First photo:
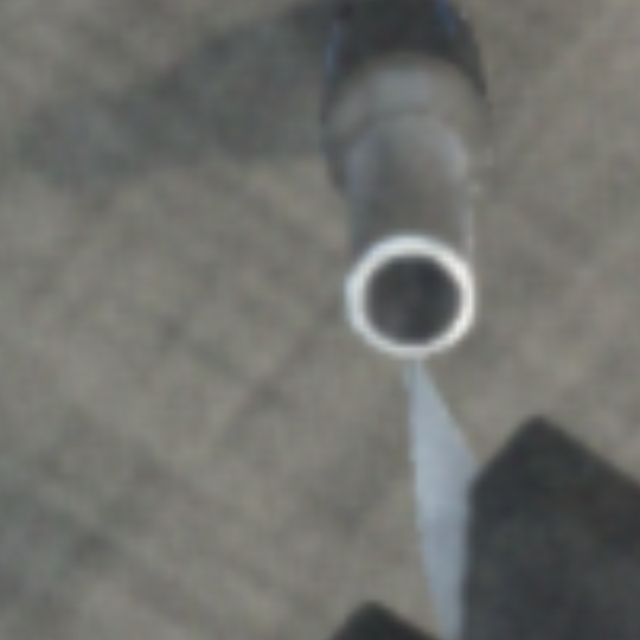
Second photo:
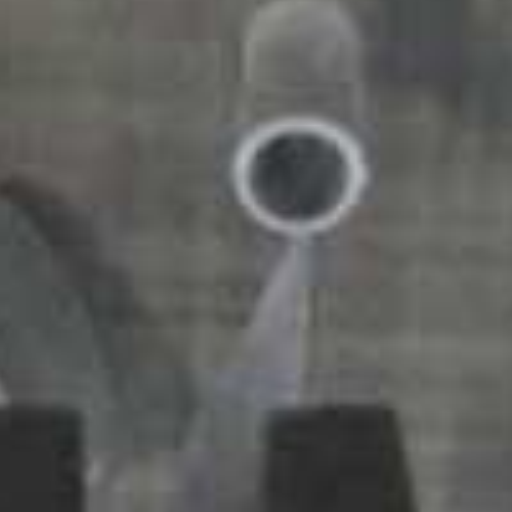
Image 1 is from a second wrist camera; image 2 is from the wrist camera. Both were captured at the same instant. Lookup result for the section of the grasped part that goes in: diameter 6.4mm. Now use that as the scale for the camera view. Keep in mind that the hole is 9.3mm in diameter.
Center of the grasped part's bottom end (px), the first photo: (413, 365)
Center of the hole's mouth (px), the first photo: (412, 300)
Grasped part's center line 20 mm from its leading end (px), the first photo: (443, 462)
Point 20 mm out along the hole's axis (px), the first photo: (416, 399)
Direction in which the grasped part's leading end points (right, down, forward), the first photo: [-0.17, -0.41, 0.90]
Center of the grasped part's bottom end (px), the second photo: (304, 234)
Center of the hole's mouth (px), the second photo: (299, 177)
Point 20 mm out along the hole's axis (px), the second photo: (296, 280)
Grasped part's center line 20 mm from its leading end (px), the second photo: (273, 343)
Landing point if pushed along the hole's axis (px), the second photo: (305, 174)
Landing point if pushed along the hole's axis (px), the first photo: (411, 306)
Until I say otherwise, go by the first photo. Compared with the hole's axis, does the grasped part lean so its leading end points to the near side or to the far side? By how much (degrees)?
3° to the far side
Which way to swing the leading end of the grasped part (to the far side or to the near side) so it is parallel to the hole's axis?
Near side
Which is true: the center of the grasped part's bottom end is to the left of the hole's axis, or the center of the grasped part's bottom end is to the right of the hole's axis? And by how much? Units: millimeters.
0.1 mm left
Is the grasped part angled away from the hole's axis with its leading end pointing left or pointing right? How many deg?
6° left
